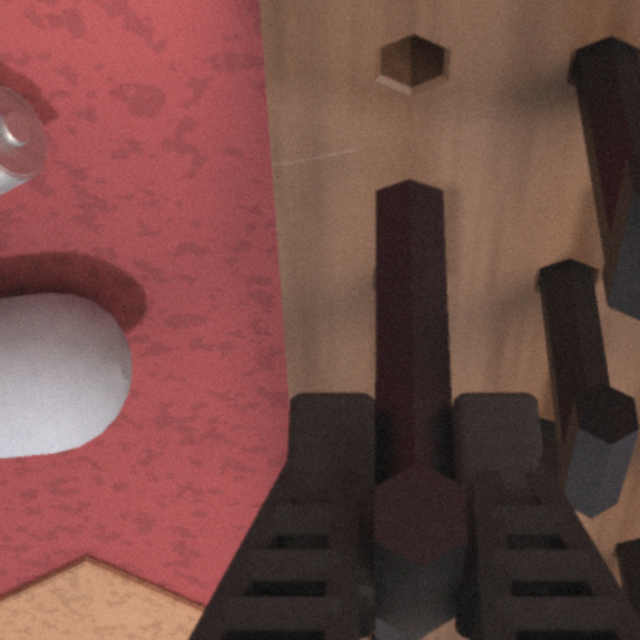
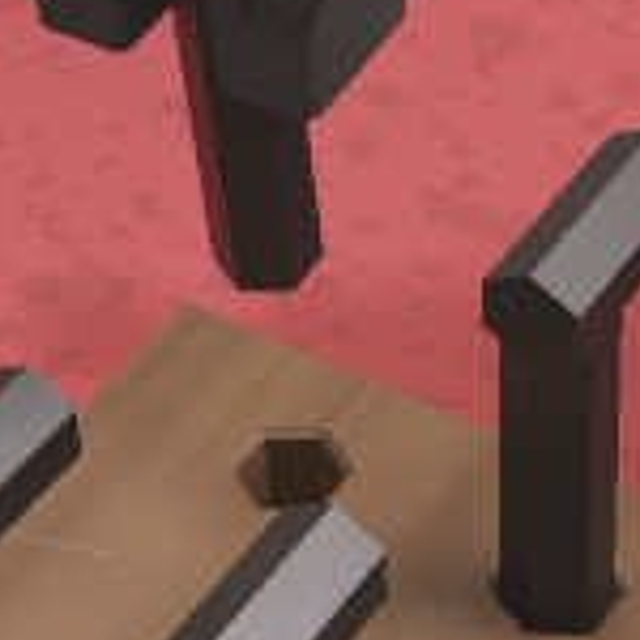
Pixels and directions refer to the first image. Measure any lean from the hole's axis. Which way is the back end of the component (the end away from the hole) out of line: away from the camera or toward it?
Away from the camera
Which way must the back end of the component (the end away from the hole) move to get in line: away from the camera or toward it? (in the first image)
Toward it
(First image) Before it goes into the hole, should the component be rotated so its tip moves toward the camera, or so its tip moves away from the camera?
It should be rotated so its tip moves away from the camera.
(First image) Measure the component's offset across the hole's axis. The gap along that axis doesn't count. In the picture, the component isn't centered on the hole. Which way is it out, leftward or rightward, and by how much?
Leftward, 0.7 mm
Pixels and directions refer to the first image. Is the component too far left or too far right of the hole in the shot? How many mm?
Left, 0.7 mm
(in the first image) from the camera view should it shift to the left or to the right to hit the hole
to the right
